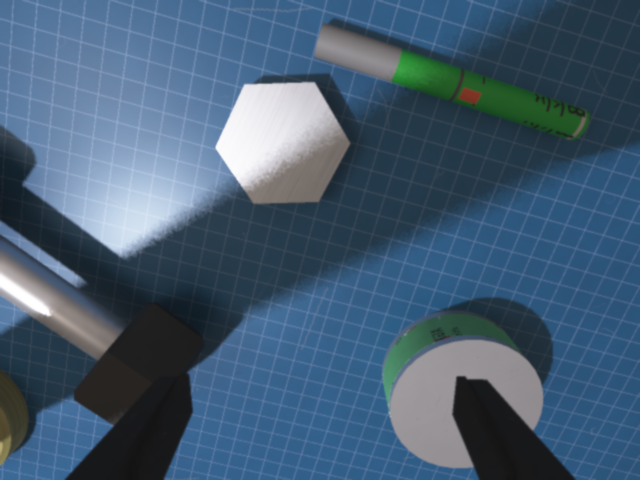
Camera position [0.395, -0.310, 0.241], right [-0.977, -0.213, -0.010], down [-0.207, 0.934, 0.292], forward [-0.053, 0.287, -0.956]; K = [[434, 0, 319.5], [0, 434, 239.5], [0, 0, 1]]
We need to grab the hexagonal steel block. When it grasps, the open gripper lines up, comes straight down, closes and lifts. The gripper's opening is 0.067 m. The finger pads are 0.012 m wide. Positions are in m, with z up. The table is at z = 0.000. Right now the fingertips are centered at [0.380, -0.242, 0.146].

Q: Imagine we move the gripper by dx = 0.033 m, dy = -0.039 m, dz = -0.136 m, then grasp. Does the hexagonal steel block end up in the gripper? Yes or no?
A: No

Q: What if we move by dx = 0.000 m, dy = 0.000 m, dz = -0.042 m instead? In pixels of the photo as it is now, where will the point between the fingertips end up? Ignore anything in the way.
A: [322, 317]

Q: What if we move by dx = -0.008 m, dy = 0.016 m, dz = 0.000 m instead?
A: [339, 448]

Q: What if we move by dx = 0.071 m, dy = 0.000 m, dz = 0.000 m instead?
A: [41, 339]

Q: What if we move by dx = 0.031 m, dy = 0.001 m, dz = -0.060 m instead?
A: [243, 281]

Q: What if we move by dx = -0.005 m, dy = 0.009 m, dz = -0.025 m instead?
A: [330, 370]

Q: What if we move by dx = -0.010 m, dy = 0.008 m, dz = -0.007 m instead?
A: [352, 408]
